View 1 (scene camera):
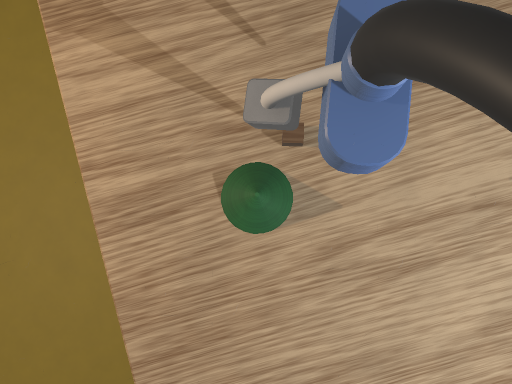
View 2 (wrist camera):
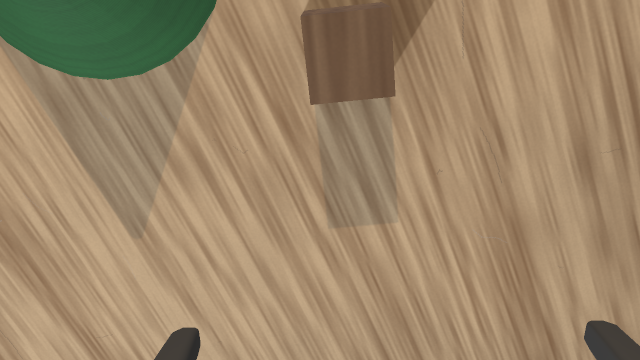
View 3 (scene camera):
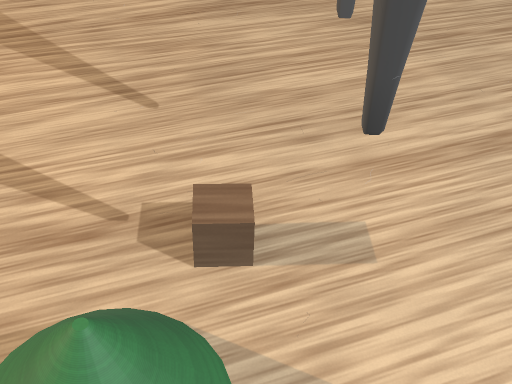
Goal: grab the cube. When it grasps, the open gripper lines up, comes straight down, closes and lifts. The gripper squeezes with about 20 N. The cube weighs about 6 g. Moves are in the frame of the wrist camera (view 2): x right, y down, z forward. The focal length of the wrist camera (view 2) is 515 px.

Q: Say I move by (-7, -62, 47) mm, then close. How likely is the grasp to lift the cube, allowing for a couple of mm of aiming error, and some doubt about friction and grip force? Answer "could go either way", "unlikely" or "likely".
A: likely

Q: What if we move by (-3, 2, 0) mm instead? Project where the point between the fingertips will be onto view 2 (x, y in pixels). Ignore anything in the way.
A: (371, 342)

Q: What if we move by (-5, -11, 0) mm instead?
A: (362, 273)
